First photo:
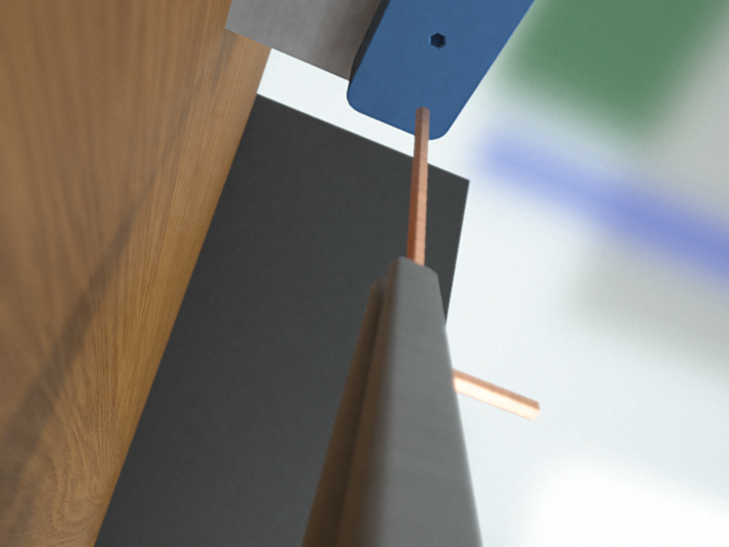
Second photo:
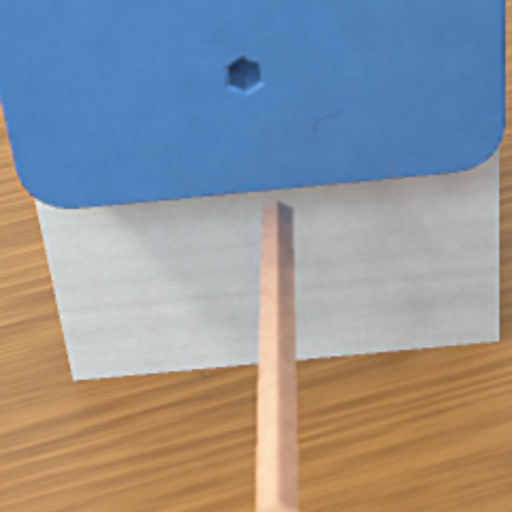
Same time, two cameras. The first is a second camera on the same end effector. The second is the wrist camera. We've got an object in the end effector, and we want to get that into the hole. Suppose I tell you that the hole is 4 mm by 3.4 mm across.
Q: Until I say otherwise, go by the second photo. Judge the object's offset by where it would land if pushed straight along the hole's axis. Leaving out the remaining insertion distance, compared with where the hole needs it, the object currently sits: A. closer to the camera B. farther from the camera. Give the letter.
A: B

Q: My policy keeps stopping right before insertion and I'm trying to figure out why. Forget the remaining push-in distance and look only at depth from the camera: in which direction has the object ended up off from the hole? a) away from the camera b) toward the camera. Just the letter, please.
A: a

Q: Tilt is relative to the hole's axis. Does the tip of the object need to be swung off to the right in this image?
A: No.

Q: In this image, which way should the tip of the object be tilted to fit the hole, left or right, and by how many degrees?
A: Left, 2 degrees

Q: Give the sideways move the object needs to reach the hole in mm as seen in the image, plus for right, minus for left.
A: -2.5 mm

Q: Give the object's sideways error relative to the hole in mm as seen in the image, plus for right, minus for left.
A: +2.5 mm
